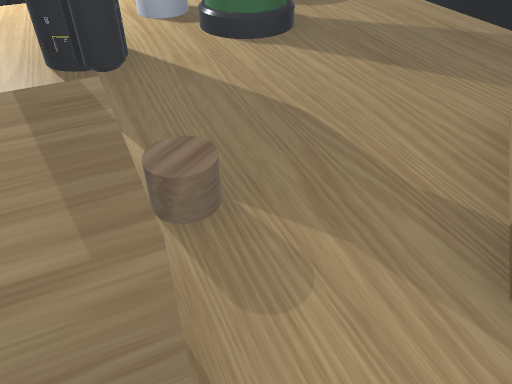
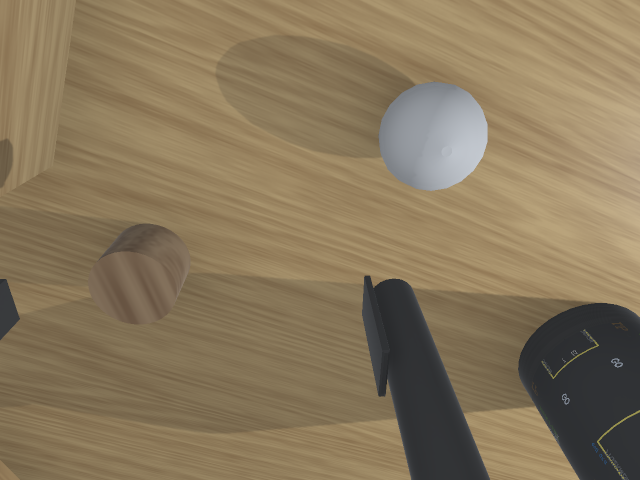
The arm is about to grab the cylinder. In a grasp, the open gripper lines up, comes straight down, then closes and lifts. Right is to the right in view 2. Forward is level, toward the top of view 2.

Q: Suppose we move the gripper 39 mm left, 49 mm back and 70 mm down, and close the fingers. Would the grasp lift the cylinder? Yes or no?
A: No

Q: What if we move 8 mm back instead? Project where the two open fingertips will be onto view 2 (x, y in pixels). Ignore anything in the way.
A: [23, 324] and [361, 320]

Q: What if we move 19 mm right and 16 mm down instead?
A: [116, 266] and [423, 264]

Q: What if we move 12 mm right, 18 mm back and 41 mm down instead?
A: [131, 276] and [380, 274]

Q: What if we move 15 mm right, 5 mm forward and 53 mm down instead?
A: [139, 201] and [387, 200]

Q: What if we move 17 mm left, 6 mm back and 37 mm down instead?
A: [31, 253] and [297, 251]

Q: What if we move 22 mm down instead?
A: [56, 257] and [354, 255]
